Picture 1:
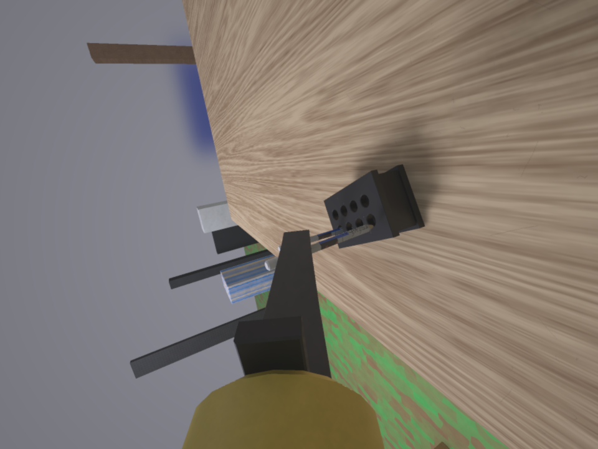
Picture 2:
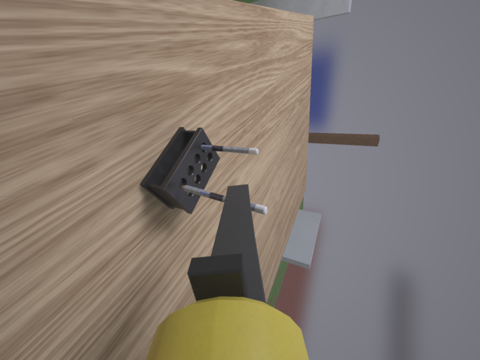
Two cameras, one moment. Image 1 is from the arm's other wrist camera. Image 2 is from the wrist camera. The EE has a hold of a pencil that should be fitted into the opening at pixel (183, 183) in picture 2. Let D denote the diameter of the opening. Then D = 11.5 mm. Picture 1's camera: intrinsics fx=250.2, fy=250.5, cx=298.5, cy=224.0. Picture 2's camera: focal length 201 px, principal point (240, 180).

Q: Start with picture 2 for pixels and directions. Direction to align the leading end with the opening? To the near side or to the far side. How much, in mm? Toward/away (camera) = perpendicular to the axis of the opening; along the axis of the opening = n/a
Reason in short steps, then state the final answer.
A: Picture 2: leading end at (180, 186), opening at (183, 183)
Picture 1: leading end at (374, 225), opening at (370, 220)
Let g be the gap along the axis, d the offset away from picture 2's camera, and s the offset downward in picture 2
s ≈ 3.9 mm
In picture 2 it looks -2.3 mm out along the axis: 0.75 g + 0.66 d - 0.01 s = -2.3
In picture 1 it looks 5.1 mm across the axis (down is positive): -0.89 d - 0.45 s = 5.1
Solving: g = 3.8 mm, d = -7.7 mm
Final answer: Far side, 7.7 mm

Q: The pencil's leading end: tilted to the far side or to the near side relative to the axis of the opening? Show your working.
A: If it were straight, the pencil would be seen about 48° from end-on
It's seen about 44° from end-on
Its tail end leans 48 - 44 = 4° to the near side, so its leading end points to the far side
Final answer: Far side

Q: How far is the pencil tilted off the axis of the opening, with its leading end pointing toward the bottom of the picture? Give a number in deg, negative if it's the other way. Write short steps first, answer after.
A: Leading end at (180, 186)
50 mm back along its center line: (216, 196)
If it were straight, that would be at (218, 194)
The difference has a component of 3.0 px toward the bottom of the picture
At about 1.03 px/mm, that's 3.0 / 1.03 = 2.9 mm
Its tail end leans asin(2.9 / 50) = 3° that way, so its leading end points toward the top of the picture
Final answer: -3
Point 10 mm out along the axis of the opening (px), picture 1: (362, 223)
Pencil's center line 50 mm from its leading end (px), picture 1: (328, 242)
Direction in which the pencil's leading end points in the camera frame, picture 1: [0.84, -0.26, 0.47]
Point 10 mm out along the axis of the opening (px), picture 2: (190, 184)
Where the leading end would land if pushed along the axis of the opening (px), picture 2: (177, 185)
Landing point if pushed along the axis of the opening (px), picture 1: (377, 224)
